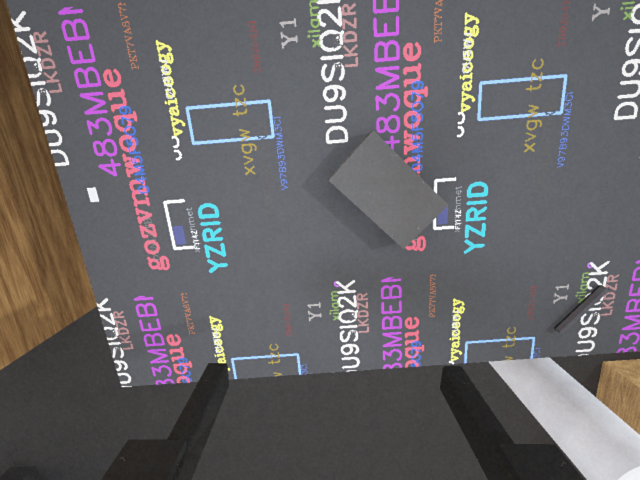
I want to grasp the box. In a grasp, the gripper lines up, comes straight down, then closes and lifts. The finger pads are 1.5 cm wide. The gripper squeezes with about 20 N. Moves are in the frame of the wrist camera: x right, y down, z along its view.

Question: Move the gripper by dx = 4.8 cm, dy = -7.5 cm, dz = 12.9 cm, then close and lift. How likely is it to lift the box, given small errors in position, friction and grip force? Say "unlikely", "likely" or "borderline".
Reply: unlikely

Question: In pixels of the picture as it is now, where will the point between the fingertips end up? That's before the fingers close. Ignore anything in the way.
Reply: (379, 235)
